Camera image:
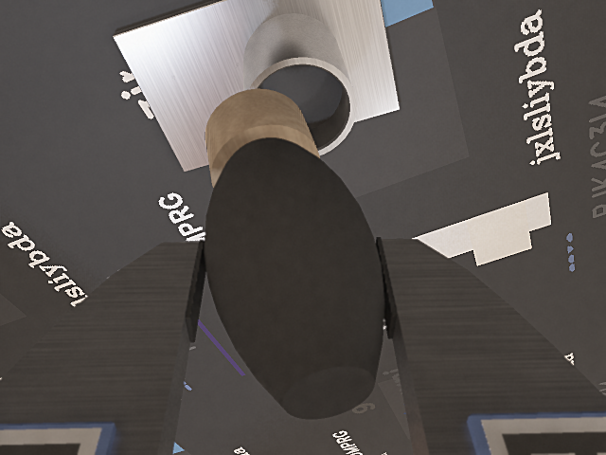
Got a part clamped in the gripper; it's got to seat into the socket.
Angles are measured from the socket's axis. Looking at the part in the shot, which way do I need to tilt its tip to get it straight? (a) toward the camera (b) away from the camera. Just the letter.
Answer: b
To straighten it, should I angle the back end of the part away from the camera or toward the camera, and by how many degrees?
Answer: Toward the camera, 3 degrees
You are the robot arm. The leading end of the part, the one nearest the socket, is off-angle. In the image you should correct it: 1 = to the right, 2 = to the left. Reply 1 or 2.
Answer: 1
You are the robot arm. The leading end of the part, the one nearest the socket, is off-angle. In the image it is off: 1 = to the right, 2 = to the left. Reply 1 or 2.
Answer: 2
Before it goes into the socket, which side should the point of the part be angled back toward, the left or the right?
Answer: It should be angled back toward the right.
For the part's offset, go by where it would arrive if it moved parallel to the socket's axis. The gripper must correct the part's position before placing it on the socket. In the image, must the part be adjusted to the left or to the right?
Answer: To the right
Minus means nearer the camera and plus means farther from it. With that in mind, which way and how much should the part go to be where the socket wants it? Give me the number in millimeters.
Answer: +7.1 mm
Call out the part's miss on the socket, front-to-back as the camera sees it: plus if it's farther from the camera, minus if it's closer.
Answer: -7.1 mm
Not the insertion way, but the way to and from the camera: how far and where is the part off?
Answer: 7.1 mm too close to the camera
